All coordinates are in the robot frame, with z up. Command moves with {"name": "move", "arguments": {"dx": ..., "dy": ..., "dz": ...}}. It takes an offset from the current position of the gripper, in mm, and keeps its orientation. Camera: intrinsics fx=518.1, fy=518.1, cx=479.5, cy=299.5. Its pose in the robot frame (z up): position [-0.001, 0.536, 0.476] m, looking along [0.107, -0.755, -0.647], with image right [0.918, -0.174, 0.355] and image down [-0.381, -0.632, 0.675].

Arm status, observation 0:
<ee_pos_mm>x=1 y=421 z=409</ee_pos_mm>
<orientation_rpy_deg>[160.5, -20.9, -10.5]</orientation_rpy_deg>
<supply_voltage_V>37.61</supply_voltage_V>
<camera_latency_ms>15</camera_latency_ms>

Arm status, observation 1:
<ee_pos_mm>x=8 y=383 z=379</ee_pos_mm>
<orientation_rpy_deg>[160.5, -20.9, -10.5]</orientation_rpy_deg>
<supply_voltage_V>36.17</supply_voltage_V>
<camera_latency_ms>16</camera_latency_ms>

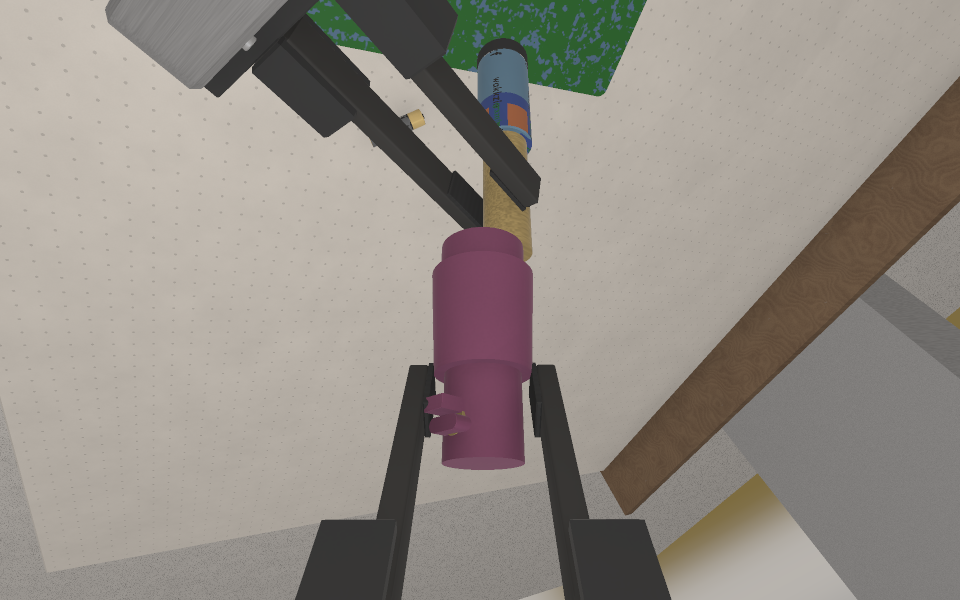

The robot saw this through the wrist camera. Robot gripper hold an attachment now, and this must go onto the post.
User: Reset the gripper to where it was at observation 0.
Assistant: {"name": "move", "arguments": {"dx": -7, "dy": 38, "dz": 30}}

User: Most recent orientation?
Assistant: [160.5, -20.9, -10.5]
